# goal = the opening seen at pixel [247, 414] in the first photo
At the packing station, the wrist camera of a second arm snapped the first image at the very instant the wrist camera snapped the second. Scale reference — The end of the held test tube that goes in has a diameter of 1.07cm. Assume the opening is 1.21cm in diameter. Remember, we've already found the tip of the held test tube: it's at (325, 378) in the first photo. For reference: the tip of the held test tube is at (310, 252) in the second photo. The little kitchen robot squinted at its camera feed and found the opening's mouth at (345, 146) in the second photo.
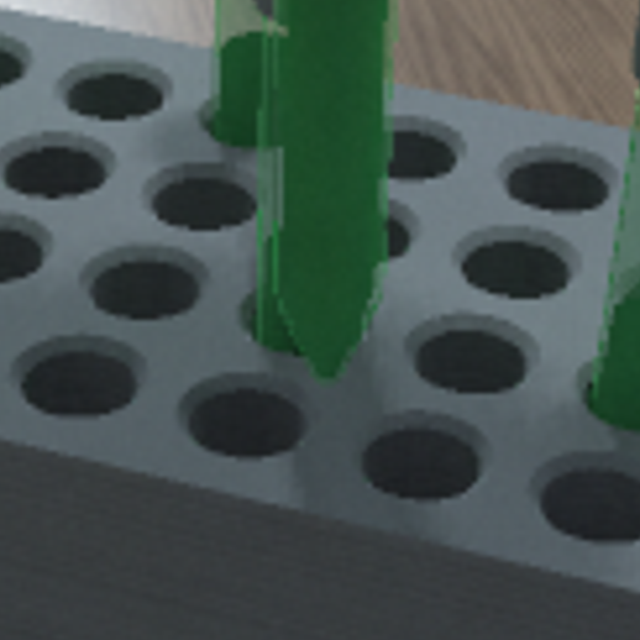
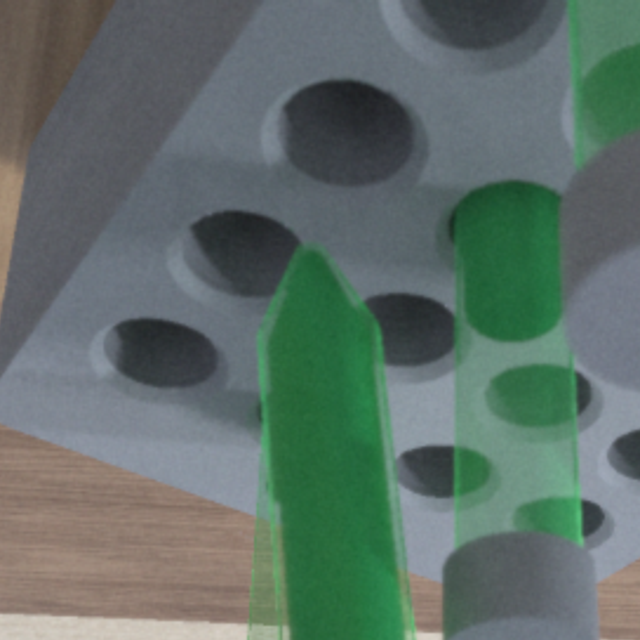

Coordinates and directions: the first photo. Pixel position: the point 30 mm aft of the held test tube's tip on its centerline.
(334, 86)

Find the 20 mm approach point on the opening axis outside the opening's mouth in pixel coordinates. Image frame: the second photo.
(337, 330)

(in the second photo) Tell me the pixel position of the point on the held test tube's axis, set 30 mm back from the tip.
(338, 541)

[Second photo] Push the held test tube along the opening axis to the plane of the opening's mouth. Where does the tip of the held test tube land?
(313, 206)

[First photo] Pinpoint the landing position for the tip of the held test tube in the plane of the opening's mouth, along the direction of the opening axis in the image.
(323, 422)

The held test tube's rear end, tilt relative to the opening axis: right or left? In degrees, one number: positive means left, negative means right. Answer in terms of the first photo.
1

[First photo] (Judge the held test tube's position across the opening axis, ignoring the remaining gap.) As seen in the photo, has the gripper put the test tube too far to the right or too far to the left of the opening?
It has put it too far to the right.

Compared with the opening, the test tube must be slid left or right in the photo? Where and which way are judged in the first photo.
Left

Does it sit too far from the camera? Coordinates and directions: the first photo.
No.

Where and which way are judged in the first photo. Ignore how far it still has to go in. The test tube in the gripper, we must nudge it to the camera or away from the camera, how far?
Away from the camera, 1.0 mm.

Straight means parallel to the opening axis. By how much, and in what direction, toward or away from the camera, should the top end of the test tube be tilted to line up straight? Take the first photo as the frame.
7° toward the camera

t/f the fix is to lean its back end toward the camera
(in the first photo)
true

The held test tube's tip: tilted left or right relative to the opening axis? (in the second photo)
left

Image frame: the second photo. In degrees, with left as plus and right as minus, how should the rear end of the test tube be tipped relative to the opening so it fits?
+7°
